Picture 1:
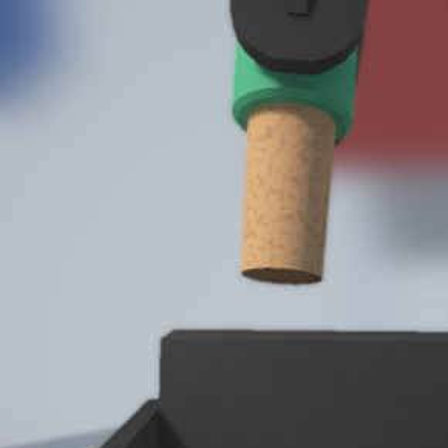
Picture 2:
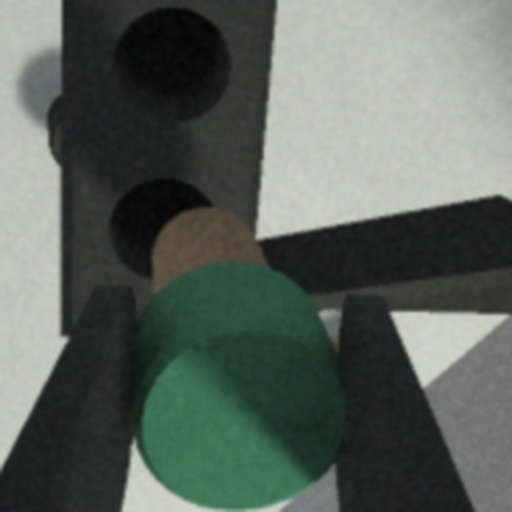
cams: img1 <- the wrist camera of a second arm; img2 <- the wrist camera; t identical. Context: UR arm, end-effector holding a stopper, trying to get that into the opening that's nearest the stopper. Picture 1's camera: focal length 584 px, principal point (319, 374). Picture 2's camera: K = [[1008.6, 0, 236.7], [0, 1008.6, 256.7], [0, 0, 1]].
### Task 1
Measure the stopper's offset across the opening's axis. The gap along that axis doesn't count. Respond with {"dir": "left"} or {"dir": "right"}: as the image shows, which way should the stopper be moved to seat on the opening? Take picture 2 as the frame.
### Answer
{"dir": "left"}
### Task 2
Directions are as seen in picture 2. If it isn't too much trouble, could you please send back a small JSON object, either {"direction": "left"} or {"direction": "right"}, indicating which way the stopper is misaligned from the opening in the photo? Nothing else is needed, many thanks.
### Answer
{"direction": "right"}
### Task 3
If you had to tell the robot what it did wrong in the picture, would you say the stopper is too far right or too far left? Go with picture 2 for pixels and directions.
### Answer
I'd say it's too far right.
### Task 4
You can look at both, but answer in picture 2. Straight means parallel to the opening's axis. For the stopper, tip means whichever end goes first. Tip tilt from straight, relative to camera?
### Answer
3° away from the camera.
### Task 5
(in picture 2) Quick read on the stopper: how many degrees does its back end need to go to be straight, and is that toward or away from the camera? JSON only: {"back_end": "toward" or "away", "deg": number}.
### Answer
{"back_end": "away", "deg": 3}
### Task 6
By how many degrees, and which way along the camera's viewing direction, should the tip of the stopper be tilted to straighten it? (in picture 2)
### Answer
3° toward the camera
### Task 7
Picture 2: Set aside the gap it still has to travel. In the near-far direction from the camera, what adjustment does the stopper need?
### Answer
Move it nearer the camera.
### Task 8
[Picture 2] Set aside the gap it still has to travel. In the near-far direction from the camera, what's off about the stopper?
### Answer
It's too far from the camera.
